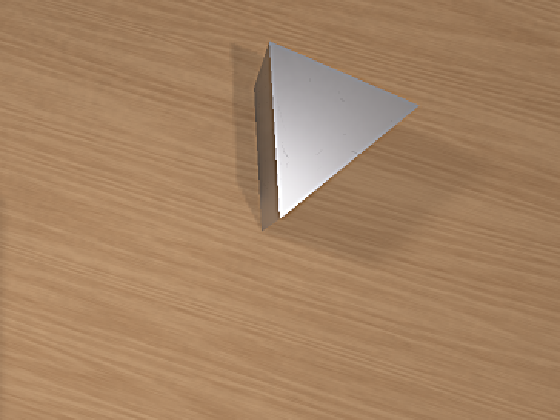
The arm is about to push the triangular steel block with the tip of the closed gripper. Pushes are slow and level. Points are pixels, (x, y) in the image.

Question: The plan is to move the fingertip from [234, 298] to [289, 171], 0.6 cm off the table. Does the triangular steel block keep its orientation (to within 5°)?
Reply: Yes
